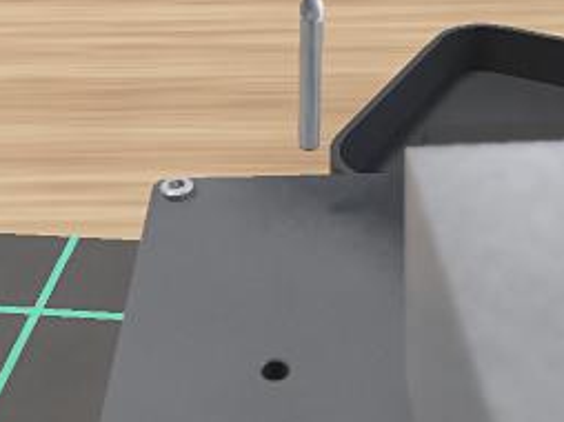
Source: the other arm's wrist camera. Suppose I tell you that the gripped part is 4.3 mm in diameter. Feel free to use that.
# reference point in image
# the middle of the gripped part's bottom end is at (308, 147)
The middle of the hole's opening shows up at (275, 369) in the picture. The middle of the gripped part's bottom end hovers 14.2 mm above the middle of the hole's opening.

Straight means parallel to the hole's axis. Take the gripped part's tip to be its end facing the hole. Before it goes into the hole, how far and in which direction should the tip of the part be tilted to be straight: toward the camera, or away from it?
10° away from the camera
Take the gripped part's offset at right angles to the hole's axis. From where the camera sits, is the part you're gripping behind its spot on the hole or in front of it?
Behind
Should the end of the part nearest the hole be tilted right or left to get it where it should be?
right
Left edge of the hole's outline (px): (261, 369)
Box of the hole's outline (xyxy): [261, 359, 289, 379]
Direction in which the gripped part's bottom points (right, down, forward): [-0.02, 0.91, 0.41]
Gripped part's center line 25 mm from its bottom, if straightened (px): (305, 26)
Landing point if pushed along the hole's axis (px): (310, 208)
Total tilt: 10°
